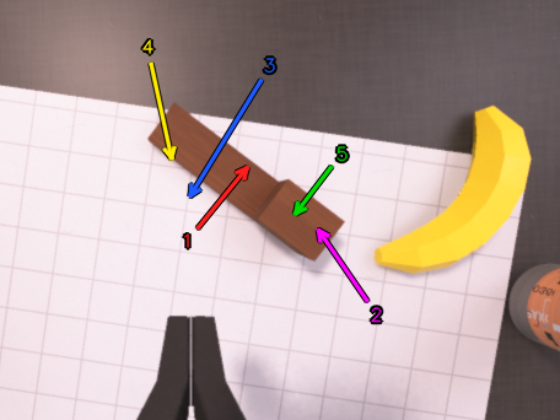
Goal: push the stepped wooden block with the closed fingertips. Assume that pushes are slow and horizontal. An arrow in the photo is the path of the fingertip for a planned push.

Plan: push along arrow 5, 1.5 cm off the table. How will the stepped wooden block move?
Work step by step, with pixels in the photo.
The push goes from (331, 167) to (295, 213).
In the photo, it goes mostly down.
The center of mass is at (261, 196).
The push's line passes right of the center of mass.
Pushing down, right of the center of mass, turns it clockwise.
Answer: It slides, and turns clockwise by about 25° (seen from above).
